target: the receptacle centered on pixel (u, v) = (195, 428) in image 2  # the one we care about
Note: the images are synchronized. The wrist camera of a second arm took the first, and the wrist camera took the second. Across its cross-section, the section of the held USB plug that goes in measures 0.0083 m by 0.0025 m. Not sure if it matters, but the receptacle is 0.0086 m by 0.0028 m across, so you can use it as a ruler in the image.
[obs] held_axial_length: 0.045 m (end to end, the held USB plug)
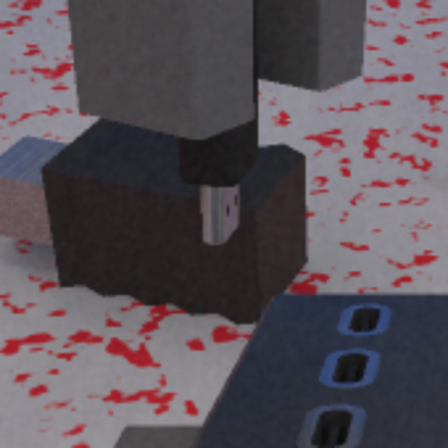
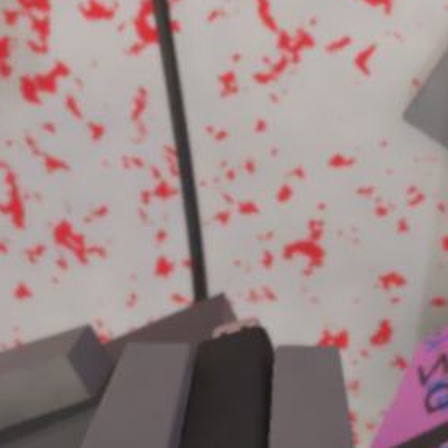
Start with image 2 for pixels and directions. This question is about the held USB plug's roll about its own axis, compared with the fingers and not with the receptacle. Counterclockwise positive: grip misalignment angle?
+19°

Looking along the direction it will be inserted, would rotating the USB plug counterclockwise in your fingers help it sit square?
No

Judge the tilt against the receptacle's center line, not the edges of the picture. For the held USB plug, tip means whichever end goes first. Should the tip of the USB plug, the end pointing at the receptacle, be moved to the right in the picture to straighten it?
No

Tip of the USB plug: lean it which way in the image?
Left

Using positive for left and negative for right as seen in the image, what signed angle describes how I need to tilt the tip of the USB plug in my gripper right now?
2°

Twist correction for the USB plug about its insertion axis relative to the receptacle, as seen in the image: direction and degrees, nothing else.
counterclockwise 4°

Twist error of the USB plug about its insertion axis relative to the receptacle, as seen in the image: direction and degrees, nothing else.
clockwise 4°

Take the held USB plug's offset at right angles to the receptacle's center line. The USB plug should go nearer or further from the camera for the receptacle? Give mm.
Further, 23 mm.

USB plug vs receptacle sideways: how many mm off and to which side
7 mm, right

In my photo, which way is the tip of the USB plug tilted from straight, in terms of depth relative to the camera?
Toward the camera

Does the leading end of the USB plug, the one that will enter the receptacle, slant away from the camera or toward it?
toward
